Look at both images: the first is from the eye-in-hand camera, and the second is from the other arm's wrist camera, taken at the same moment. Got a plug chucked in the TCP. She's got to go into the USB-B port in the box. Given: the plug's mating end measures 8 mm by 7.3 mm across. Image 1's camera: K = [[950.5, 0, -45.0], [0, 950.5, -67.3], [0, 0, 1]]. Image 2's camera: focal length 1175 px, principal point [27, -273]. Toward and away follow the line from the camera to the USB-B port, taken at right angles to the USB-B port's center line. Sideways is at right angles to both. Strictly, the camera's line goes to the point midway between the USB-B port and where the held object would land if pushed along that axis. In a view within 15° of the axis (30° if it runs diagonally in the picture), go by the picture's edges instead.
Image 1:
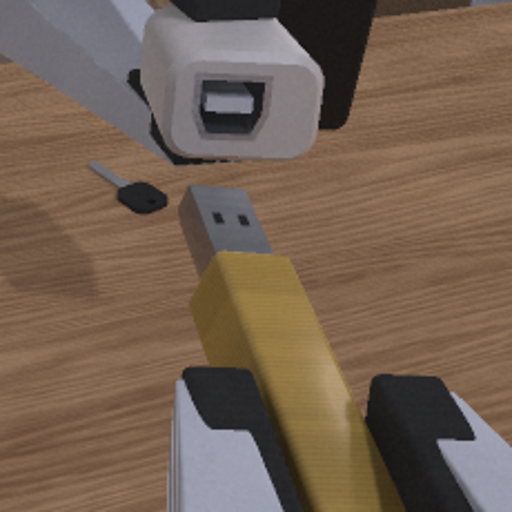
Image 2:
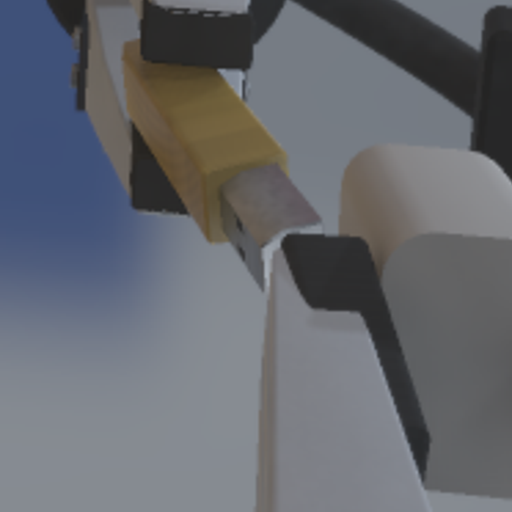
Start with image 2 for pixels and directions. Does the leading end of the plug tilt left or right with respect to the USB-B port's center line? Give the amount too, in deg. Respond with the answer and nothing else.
Right, 14 deg
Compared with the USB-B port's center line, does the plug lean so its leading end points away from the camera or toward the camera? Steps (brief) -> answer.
Leading end at [294, 262]
30 mm back along its center line: [193, 122]
If it were straight, that would be at [264, 153]
The difference has a component of 57.1 px toward the camera
At about 7.67 px/mm, that's 57.1 / 7.67 = 7.4 mm
Its back end leans asin(7.4 / 30) = 14° that way, so its leading end points away from the camera
So: Away
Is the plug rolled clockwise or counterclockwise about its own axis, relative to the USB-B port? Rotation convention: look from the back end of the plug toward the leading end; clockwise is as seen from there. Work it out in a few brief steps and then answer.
Across its leading end, its midline runs from [262, 271] to [325, 254]
Matched to the USB-B port, that would run from [262, 265] to [325, 260]
So it's rolled about 10° clockwise
So: Clockwise
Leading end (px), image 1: [206, 204]
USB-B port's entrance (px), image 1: [230, 107]
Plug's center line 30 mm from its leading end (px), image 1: [293, 420]
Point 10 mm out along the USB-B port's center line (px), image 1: [250, 140]
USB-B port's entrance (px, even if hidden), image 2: [420, 268]
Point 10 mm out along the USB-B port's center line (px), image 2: [398, 223]
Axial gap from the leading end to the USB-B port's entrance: 6.1 mm
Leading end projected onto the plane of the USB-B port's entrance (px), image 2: [302, 291]
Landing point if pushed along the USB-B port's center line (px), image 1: [197, 181]
